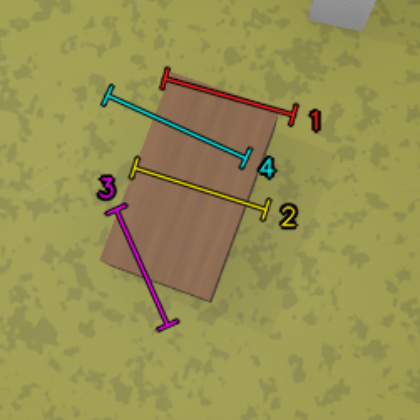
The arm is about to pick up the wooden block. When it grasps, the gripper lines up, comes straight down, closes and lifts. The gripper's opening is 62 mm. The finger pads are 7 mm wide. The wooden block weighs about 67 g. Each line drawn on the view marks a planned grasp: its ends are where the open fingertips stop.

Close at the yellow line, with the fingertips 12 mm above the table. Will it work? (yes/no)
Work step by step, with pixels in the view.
Open fingertips: [134, 167] and [265, 209]
Way in: clear.
The fingers overlap it by 13 mm from their tips.
Width at the pads: 49 mm
Once gripped, the pads press on it head-on.
Weight: about 67 g
Center of mass: [192, 191], 2 mm horizontally from the middle of where it's gripped
The pads can hold that.
Answer: yes
